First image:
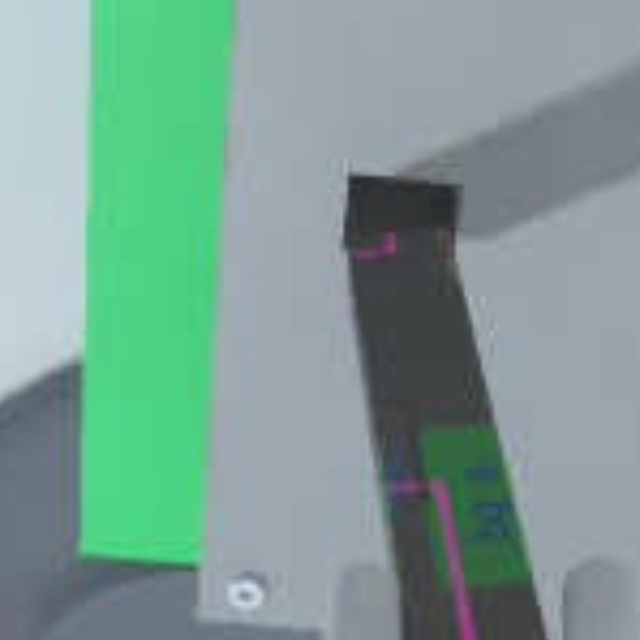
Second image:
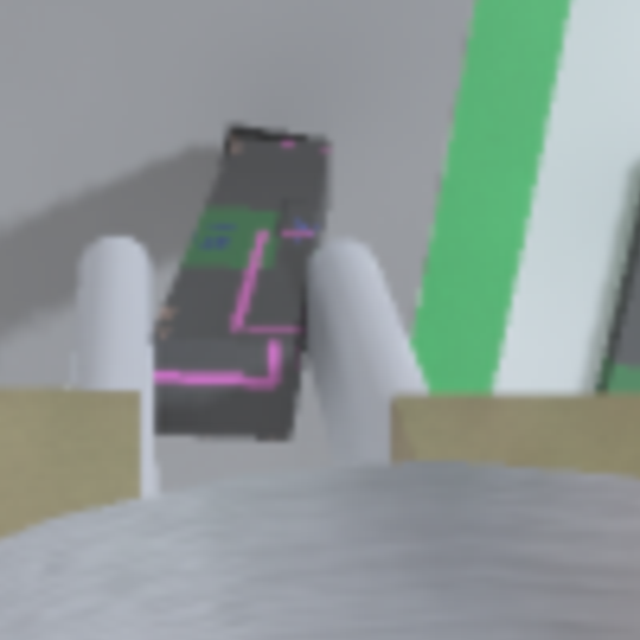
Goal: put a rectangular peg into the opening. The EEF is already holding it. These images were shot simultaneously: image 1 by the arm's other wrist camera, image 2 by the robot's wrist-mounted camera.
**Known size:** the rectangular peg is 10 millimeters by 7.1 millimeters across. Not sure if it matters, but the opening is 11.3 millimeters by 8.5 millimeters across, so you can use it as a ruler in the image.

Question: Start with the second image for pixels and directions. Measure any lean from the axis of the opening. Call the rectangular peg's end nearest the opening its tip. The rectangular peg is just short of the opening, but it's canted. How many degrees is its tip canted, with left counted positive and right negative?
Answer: -7°

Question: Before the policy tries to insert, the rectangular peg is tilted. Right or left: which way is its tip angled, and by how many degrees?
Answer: Right, 7 degrees

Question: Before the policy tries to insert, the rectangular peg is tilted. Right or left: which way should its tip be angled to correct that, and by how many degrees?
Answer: Left, 7 degrees

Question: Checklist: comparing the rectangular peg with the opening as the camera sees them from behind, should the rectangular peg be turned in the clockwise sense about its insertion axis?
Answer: Yes

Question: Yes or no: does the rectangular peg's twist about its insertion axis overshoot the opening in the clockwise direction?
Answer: No

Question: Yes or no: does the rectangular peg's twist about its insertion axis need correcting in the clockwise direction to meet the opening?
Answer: Yes

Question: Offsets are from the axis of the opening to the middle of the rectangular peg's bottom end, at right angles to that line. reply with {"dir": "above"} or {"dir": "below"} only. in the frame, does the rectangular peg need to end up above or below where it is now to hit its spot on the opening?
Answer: {"dir": "below"}
